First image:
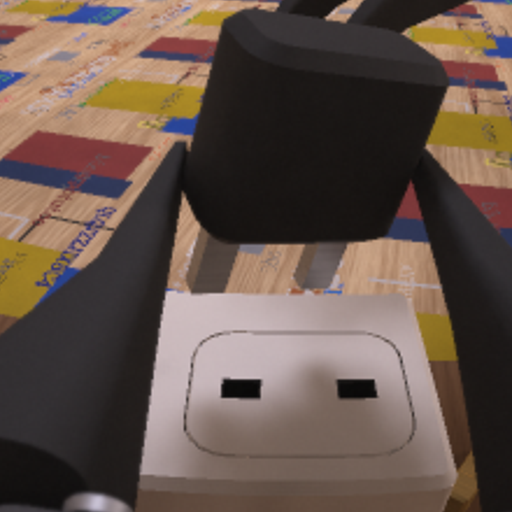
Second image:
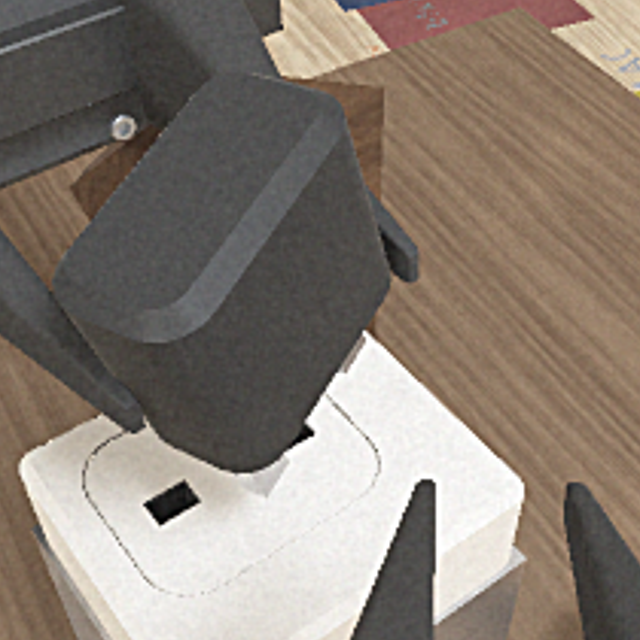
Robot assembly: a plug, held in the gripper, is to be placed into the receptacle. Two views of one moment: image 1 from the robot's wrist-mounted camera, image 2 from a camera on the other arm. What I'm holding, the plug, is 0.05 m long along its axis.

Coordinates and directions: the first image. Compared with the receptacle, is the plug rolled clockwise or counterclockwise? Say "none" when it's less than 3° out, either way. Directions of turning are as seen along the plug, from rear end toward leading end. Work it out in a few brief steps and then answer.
Across its leading end, its midline runs from (187, 288) to (324, 283)
Matched to the receptacle, that would run from (185, 269) to (330, 301)
So it's rolled about 22° counterclockwise
=> counterclockwise

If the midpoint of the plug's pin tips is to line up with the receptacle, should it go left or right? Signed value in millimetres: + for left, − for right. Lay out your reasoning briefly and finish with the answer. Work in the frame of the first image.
Leading end at (259, 286), receptacle at (299, 389)
Gap along the axis ≈ 17.6 mm
Pushed straight in, it lands at (256, 353)
Its miss has a component of 44.8 px left
Scale that way ≈ 5.13 px/mm
Offset = 44.8 / 5.13 = 8.7 mm
=> -8.7

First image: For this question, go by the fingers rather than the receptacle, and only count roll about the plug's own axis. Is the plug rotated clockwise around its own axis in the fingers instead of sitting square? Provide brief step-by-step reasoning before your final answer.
Across its leading end, its midline runs from (187, 288) to (324, 283)
Square in the fingers, that would run from (185, 269) to (330, 301)
So it's rolled about 22° counterclockwise
=> no

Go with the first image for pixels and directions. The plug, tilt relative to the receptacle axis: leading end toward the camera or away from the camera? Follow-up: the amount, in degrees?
0°

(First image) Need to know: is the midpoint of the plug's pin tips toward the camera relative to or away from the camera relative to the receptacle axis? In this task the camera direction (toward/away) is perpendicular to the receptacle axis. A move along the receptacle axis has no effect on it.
away

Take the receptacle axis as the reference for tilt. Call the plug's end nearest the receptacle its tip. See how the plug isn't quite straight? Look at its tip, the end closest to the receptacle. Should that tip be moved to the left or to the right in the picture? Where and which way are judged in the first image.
Right
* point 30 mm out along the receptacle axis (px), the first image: (310, 265)
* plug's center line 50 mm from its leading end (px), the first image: (344, 37)
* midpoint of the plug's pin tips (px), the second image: (307, 414)
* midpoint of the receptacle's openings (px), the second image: (232, 467)
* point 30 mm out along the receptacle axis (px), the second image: (214, 341)
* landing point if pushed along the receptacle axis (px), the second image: (310, 483)

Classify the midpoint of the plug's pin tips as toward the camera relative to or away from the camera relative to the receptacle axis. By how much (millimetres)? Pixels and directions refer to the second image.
toward, 4.6 mm

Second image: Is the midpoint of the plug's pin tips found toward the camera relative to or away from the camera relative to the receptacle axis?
toward
